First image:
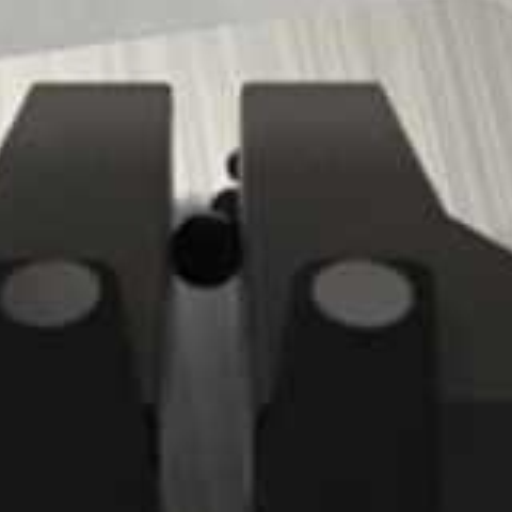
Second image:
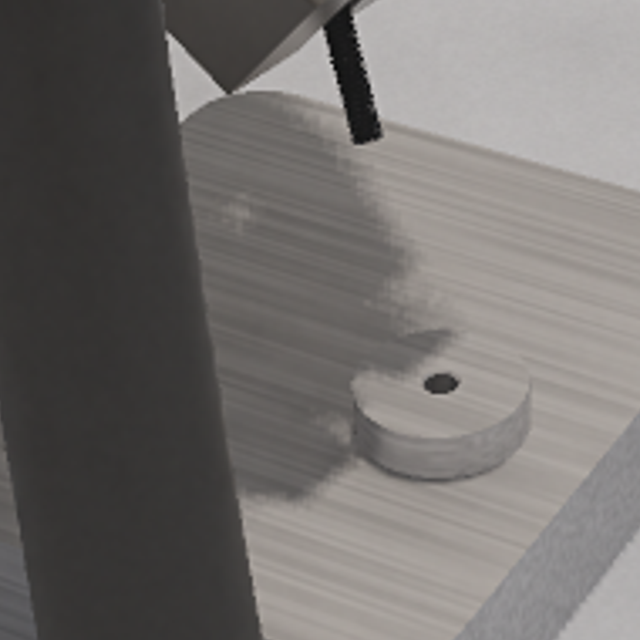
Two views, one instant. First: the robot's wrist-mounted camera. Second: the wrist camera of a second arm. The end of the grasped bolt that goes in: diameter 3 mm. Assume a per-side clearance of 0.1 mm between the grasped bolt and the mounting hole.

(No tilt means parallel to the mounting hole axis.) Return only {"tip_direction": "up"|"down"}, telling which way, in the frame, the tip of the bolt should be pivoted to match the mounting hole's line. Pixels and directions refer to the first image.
{"tip_direction": "down"}
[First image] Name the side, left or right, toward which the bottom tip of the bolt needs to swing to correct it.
left
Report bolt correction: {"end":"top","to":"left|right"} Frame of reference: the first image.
{"end":"top","to":"right"}
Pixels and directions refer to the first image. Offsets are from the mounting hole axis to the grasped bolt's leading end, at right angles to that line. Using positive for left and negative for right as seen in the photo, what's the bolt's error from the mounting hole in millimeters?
+1.7 mm
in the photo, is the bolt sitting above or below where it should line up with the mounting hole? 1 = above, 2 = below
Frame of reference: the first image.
2
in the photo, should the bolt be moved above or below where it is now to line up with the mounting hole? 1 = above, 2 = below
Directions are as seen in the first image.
1
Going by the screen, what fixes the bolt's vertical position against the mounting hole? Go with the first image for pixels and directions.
Bring it higher
